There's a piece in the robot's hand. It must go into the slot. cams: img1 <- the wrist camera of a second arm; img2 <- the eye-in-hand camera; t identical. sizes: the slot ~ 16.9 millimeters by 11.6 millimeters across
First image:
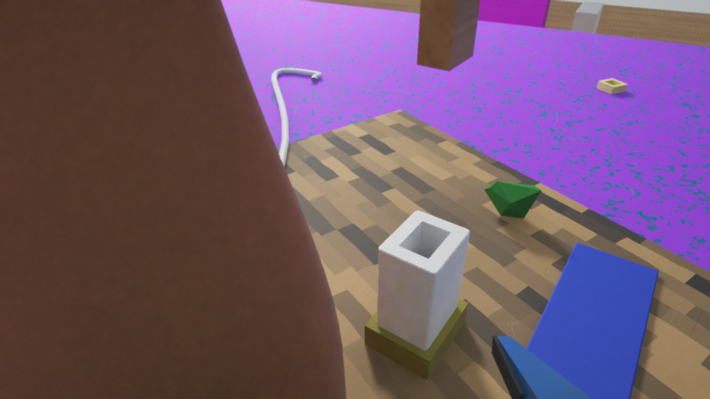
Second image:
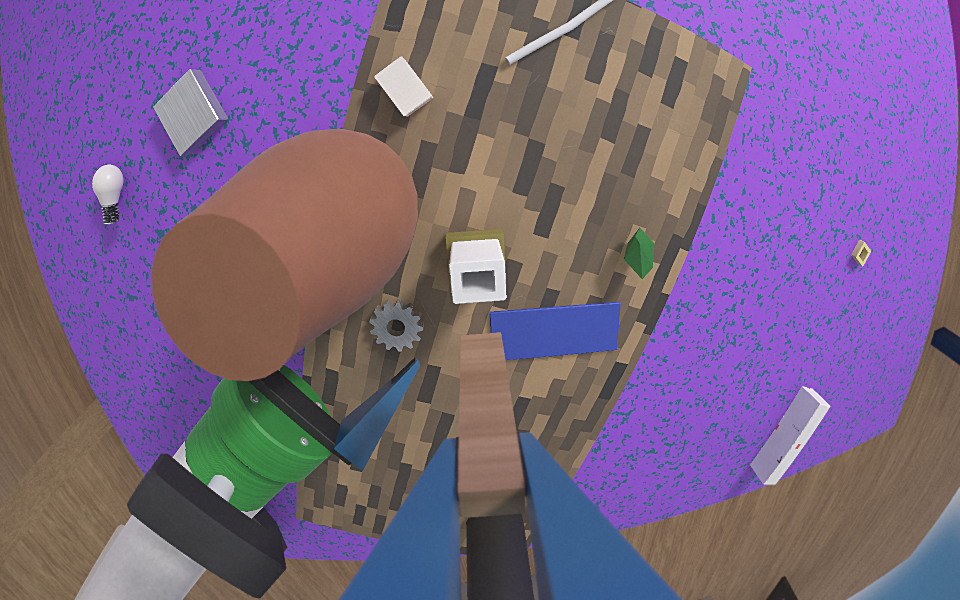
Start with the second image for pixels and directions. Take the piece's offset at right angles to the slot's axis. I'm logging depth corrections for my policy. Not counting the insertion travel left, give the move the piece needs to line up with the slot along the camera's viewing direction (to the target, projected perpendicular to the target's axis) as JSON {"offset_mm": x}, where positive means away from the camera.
{"offset_mm": -0.9}
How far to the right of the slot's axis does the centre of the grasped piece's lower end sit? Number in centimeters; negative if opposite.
-0.06
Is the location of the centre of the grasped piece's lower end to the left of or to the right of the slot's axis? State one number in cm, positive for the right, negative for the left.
-0.06
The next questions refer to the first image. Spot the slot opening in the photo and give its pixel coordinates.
(425, 238)
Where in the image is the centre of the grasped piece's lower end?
(445, 60)
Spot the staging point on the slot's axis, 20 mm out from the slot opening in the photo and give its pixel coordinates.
(430, 191)
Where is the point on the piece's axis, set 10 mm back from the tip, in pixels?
(449, 21)
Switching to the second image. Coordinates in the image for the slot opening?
(478, 282)
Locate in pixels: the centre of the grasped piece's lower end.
(481, 344)
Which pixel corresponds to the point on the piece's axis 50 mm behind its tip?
(487, 434)
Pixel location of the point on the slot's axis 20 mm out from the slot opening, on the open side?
(479, 297)
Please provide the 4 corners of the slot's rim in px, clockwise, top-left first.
(460, 272), (494, 270), (495, 291), (462, 294)
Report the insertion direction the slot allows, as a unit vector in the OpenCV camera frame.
[-0.03, -0.39, 0.92]
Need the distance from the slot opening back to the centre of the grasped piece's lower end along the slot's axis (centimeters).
6.26 cm
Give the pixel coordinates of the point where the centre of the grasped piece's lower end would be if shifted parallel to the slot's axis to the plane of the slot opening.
(477, 283)
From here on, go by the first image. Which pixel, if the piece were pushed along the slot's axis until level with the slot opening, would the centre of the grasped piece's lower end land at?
(426, 240)
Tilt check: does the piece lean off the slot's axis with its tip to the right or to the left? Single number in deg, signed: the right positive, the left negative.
0
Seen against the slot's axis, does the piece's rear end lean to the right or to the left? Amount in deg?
0°
